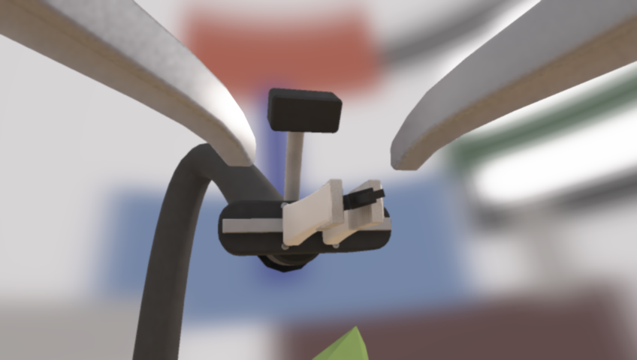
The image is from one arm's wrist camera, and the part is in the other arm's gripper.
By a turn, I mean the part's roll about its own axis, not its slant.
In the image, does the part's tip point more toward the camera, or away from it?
Toward
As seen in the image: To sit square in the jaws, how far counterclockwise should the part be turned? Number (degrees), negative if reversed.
-15
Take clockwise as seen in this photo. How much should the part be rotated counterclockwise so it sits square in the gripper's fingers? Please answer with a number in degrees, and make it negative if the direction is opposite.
-15
